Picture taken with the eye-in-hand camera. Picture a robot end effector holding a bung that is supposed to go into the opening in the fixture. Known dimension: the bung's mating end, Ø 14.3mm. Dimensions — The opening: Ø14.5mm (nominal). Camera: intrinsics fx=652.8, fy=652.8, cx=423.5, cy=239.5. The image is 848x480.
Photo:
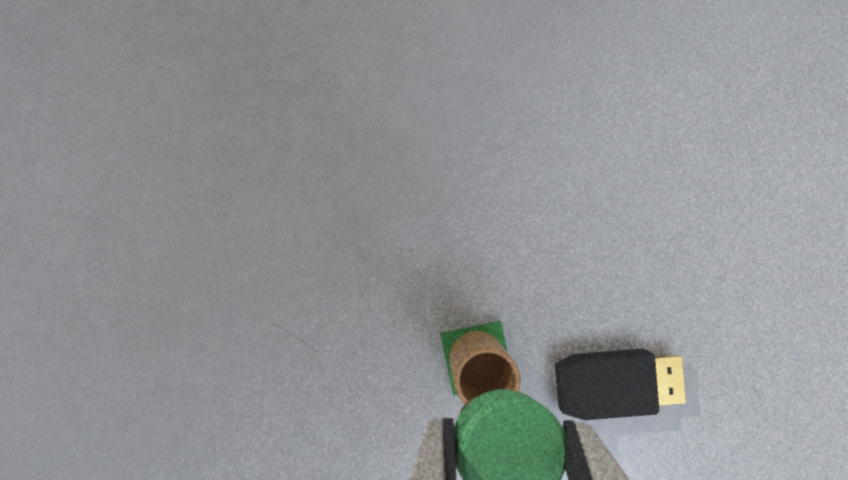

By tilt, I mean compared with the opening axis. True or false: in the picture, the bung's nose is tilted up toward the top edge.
False
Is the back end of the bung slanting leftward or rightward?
It slants rightward.
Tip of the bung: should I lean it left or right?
Right.
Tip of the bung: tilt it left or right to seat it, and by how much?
Right by 8°
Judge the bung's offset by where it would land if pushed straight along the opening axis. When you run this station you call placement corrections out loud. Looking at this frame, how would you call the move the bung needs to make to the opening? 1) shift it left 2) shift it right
2
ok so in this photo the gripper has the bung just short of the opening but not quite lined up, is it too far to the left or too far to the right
too far to the left
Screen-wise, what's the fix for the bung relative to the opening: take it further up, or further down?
Take it further up on the screen.
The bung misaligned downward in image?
Yes
